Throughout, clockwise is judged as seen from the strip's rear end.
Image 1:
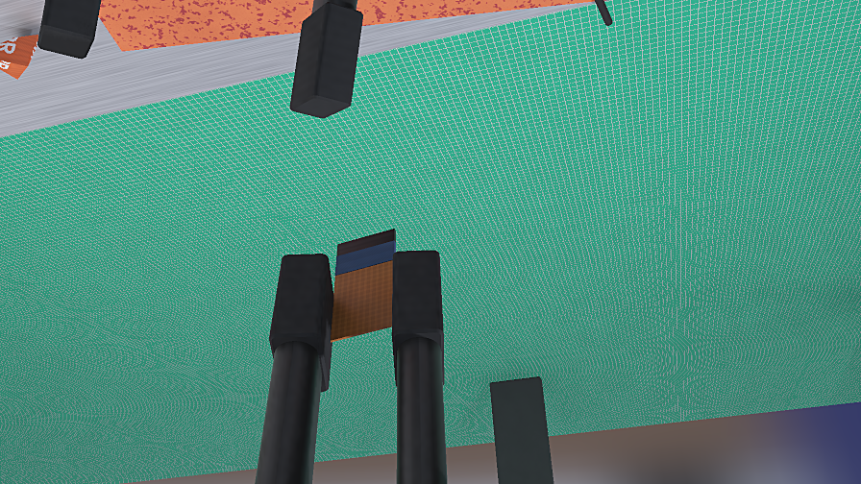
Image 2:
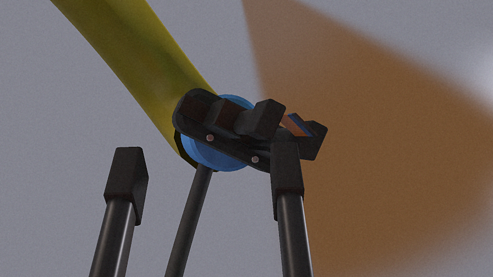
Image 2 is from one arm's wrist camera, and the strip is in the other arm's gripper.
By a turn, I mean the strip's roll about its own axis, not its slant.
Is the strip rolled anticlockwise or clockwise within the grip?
Anticlockwise
